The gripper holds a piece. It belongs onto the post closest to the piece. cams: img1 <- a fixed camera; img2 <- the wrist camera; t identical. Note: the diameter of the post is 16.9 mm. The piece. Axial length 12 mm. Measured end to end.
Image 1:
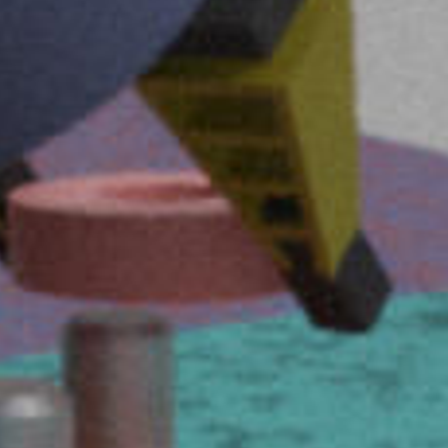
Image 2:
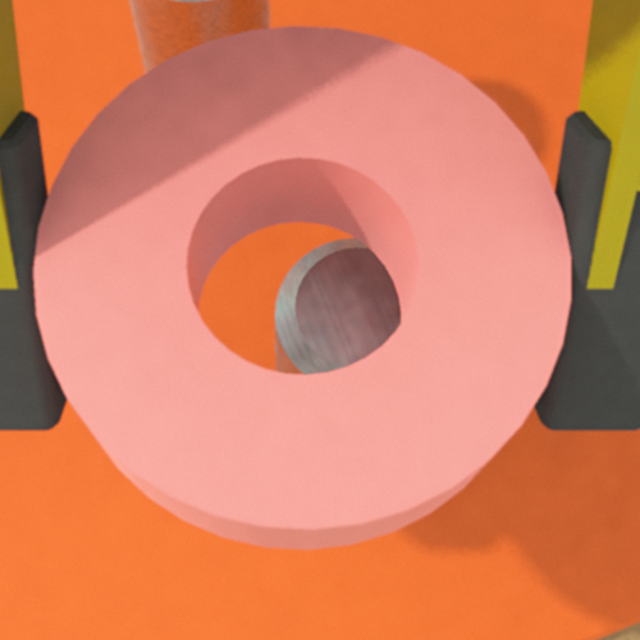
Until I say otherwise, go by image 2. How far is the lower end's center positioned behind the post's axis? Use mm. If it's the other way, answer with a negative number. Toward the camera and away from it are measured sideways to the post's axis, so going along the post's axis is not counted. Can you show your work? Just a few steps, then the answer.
Image 2: lower end at (299, 316), post at (359, 307)
Image 1: lower end at (163, 276), post at (117, 316)
Let g be the gap along the axis, d the offset away from image 2's camera, and s the offset to the right in image 2
s ≈ -5.6 mm
In image 2 it looks -1.9 mm out along the axis: 0.37 g + 0.93 d + 0.07 s = -1.9
In image 1 it looks 5.7 mm out along the axis: 0.98 g - 0.13 d + 0.14 s = 5.7
Solving: g = 6.1 mm, d = -4.0 mm
Answer: -4.0
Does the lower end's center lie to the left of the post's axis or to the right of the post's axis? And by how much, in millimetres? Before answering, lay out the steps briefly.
Lower end at (299, 316), post at (359, 307)
Gap along the axis ≈ 6.0 mm
Pushed straight on, it lands at (298, 337)
Its miss has a component of 56.1 px to the left
Scale that way ≈ 9.97 px/mm
Offset = 56.1 / 9.97 = 5.6 mm
Answer: left, 5.6 mm
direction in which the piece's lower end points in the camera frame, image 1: [0.02, 0.98, 0.20]
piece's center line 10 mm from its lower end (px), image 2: (301, 274)
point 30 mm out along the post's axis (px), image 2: (390, 155)
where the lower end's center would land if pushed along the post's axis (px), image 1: (164, 317)
